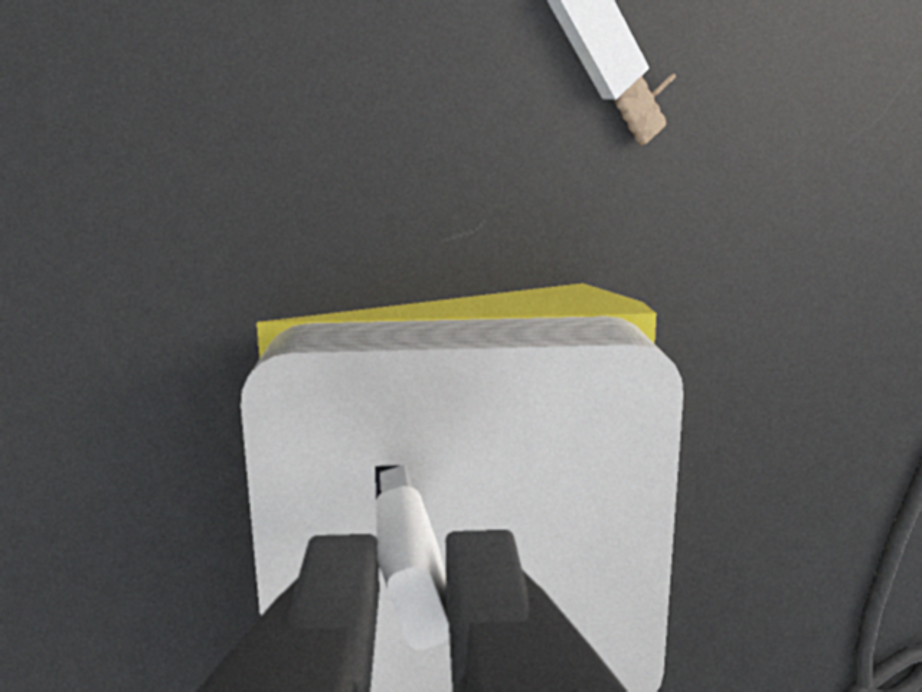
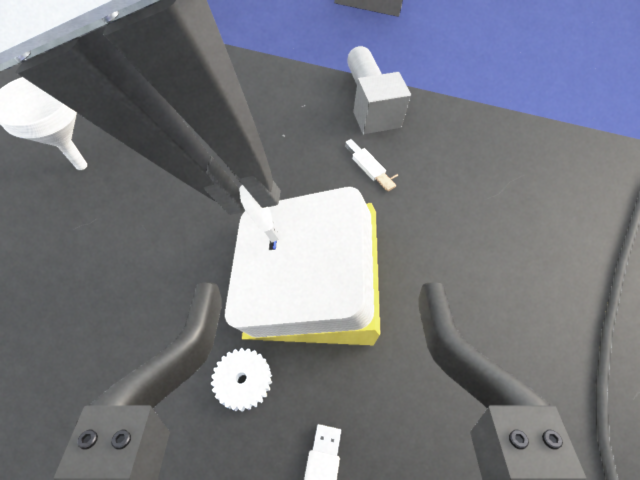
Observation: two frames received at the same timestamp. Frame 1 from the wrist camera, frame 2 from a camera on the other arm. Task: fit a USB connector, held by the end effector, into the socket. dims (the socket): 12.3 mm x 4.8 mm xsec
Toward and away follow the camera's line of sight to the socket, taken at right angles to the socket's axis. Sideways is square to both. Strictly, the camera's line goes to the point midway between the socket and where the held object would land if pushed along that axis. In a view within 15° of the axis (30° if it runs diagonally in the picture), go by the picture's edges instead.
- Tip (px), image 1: x=403, y=499
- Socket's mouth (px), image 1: x=389, y=496
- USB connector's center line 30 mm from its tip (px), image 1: x=415, y=586
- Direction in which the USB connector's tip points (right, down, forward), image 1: [-0.11, -0.22, 0.97]
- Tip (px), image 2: x=273, y=233
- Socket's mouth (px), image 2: x=273, y=240
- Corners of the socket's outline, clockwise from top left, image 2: x=270, y=231, x=278, y=230, x=276, y=249, x=268, y=250
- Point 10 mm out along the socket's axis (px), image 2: x=264, y=232
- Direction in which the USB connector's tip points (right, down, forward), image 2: [0.29, 0.53, 0.80]
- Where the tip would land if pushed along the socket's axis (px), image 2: x=277, y=237
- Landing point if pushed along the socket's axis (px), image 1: x=403, y=486
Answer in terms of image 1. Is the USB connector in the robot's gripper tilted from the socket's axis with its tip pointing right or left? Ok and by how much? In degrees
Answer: Left, 4 deg
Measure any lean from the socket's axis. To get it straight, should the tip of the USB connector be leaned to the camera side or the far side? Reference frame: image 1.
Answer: Lean it 4° to the camera side.
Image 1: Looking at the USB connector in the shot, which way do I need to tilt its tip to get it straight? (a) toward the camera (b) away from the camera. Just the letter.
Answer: a
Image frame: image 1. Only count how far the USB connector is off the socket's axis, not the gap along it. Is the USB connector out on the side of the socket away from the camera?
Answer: No
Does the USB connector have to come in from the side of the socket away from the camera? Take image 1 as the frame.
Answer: No
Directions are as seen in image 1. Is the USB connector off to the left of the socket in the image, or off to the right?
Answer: It's off to the right.
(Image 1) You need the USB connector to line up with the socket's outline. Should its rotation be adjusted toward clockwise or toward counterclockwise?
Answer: It should be adjusted toward clockwise.
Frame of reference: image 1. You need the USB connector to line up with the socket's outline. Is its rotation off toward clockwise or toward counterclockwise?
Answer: It's off toward counterclockwise.
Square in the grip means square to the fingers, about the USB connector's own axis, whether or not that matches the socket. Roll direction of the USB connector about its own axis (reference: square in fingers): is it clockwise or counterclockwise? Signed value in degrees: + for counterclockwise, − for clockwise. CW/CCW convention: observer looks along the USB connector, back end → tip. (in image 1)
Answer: 17
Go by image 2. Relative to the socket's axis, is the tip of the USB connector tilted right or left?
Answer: Left
